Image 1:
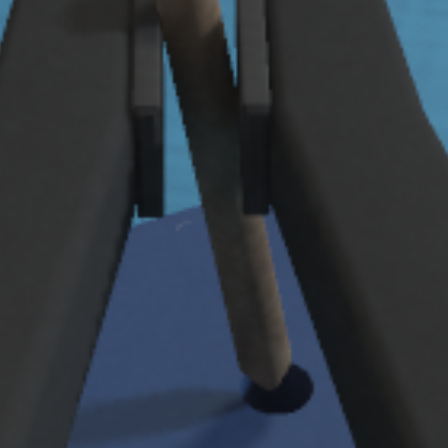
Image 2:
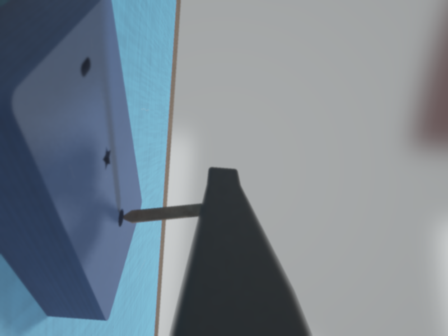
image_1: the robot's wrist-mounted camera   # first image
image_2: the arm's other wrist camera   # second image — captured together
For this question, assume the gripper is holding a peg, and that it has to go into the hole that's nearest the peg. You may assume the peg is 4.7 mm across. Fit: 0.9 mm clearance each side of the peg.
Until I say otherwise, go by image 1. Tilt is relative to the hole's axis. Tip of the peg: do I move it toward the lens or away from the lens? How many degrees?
Away from the lens, 4.4°
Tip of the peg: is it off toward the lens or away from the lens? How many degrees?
Toward the lens, 4.4°
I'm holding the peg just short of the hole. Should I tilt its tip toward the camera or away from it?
Away from the camera.
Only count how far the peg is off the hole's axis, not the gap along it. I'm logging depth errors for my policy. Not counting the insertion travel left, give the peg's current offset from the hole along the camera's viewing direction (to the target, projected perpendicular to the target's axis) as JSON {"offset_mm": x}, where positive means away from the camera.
{"offset_mm": -0.7}
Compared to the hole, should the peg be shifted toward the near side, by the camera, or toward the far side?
Toward the far side, 0.7 mm.
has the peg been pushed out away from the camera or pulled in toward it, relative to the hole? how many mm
pulled in toward the camera, 0.7 mm
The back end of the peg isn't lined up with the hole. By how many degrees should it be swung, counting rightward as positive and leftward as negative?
+9.3°
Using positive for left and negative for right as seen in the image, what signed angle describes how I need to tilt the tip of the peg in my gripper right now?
9.3°
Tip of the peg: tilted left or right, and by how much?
Right by 9.3°
